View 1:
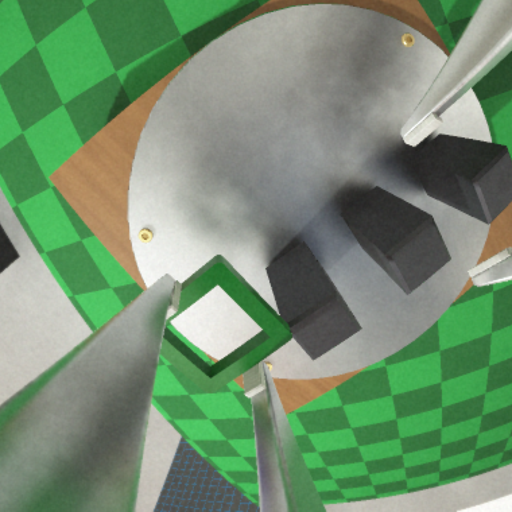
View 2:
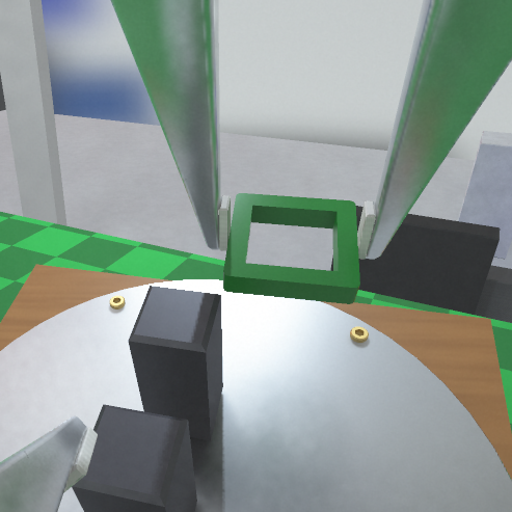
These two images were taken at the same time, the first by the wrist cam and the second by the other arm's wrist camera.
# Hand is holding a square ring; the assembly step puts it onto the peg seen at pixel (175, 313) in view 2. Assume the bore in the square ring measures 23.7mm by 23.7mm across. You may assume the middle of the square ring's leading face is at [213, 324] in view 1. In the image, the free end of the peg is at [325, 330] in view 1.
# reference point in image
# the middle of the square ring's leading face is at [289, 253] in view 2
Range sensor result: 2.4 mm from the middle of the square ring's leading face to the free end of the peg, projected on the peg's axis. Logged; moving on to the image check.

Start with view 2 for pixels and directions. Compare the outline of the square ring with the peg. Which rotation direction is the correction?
Clockwise
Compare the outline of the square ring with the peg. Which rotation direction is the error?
Counterclockwise
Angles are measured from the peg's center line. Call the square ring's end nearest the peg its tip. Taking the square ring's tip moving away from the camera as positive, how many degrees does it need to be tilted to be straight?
-3°
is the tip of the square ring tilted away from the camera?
yes
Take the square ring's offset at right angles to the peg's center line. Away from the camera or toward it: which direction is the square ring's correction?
Toward the camera.
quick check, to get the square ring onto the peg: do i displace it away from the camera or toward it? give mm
toward the camera, 21.0 mm
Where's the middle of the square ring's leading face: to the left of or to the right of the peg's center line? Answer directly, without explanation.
Right
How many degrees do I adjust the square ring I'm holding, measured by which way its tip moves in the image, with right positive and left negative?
2°
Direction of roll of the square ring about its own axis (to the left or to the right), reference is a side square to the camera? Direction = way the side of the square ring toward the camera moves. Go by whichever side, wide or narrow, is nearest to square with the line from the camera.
Right
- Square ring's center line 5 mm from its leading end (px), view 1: [214, 332]
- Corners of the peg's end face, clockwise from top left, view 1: [289, 328], [335, 297], [358, 330], [315, 358]
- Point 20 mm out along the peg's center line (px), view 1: [342, 368]
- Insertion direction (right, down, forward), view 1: [0.00, -0.22, 0.98]
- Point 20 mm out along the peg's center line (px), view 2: [169, 257]
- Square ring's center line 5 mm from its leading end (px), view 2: [292, 240]
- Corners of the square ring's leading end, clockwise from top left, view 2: [235, 209], [350, 218], [354, 305], [222, 292]
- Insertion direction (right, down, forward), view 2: [0.09, 0.67, 0.73]
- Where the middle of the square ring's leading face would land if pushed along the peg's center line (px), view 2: [289, 259]
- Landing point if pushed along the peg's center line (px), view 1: [213, 320]
